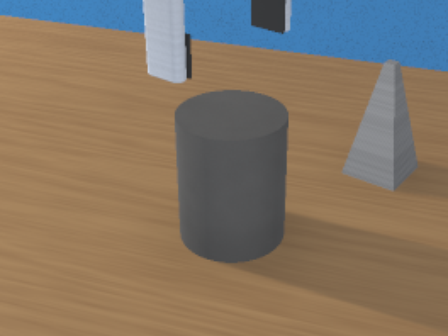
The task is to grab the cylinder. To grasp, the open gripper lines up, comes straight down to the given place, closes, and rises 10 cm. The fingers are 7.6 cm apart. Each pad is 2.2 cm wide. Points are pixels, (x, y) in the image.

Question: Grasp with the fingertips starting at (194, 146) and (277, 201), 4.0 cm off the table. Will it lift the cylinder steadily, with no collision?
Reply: Yes
